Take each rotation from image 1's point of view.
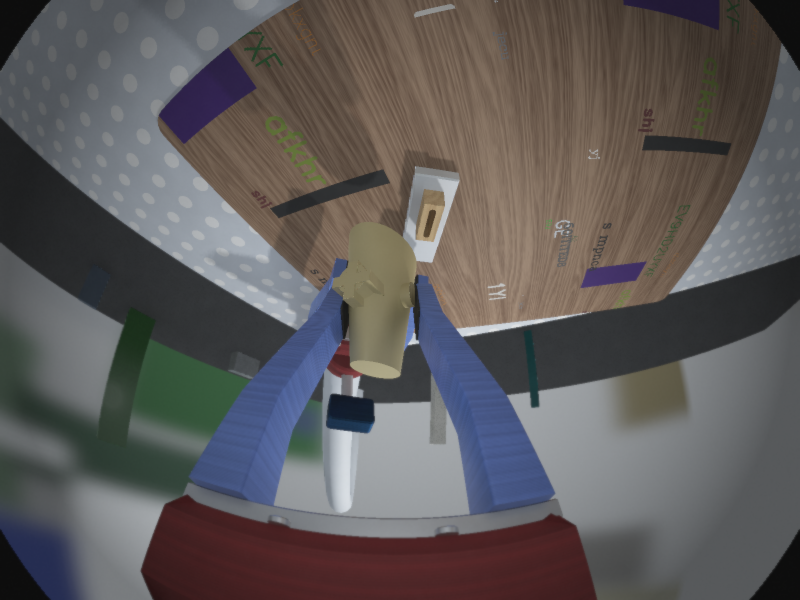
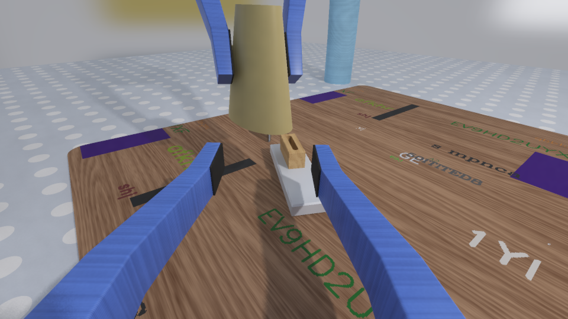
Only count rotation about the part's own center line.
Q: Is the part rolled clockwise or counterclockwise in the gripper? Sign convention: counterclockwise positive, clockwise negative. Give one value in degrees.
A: 24
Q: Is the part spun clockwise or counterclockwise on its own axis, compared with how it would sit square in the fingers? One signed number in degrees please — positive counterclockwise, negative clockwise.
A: 24
